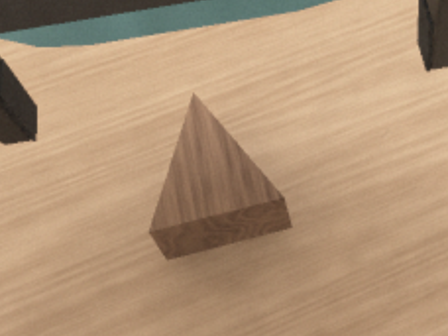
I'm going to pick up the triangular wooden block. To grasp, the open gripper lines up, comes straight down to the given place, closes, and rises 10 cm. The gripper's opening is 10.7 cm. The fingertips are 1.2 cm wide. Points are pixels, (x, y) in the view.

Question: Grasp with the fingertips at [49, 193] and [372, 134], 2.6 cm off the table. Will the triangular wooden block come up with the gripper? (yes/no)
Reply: no
